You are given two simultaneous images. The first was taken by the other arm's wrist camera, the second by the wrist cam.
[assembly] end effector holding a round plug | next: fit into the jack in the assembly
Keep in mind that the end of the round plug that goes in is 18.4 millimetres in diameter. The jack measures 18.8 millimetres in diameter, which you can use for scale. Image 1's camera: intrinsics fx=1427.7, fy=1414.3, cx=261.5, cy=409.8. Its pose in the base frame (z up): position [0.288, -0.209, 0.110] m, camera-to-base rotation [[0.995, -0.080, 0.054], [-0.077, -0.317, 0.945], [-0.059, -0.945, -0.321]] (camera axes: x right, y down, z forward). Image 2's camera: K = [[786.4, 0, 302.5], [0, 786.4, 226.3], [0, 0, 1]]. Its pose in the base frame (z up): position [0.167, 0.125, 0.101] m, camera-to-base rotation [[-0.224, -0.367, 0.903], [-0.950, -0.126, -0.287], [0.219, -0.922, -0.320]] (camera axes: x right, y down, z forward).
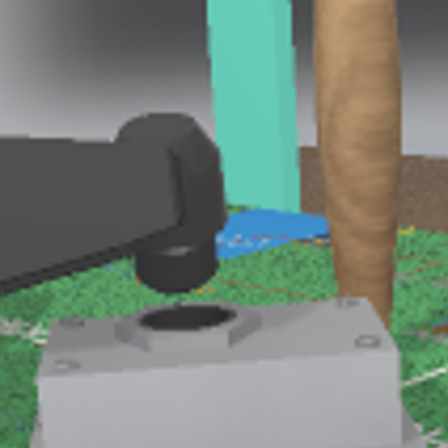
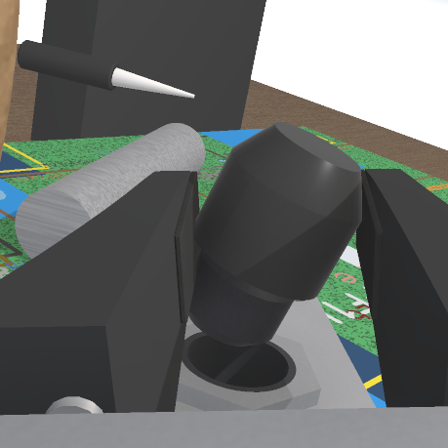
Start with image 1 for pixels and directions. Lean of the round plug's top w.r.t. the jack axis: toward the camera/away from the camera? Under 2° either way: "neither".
toward
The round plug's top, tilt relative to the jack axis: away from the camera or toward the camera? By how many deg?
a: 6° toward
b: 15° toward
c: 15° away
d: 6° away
b
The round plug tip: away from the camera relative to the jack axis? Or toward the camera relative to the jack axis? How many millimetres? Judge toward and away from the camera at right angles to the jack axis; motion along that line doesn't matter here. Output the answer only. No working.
away, 4.9 mm
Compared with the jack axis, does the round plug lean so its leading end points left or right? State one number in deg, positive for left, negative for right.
-3
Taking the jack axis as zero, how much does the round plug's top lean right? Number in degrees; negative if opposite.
-3
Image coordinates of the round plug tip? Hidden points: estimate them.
(178, 280)
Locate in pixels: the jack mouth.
(186, 318)
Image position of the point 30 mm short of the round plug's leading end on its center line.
(161, 154)
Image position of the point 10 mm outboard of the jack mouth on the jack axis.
(183, 273)
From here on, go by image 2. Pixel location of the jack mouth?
(238, 359)
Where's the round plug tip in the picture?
(220, 323)
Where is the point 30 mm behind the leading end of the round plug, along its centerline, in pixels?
(300, 178)
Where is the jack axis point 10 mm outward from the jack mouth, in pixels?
(249, 310)
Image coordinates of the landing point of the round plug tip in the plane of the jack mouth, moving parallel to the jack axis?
(212, 360)
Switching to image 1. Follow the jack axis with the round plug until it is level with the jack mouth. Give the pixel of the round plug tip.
(181, 312)
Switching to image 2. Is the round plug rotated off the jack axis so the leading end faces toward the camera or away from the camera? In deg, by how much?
toward, 1°
